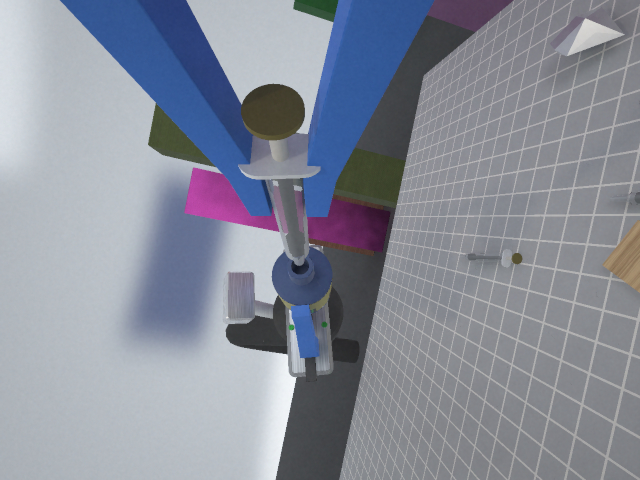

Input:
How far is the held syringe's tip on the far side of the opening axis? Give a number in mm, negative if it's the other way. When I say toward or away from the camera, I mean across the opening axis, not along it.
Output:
-4.2
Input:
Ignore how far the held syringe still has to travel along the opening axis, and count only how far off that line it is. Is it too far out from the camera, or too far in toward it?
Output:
Too far in toward the camera, 4.2 mm.
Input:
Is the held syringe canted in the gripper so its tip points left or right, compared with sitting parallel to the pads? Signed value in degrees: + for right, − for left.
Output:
-1
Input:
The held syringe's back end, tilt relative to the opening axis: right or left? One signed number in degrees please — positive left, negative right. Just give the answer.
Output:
-1
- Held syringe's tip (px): (299,260)
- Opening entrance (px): (300,265)
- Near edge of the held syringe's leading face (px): (300,265)
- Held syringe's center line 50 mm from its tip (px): (291,217)
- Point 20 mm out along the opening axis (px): (297,254)
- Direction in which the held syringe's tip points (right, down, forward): [-0.01, 0.34, 0.94]
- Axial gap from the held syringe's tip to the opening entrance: 23.1 mm
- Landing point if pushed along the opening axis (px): (302,273)
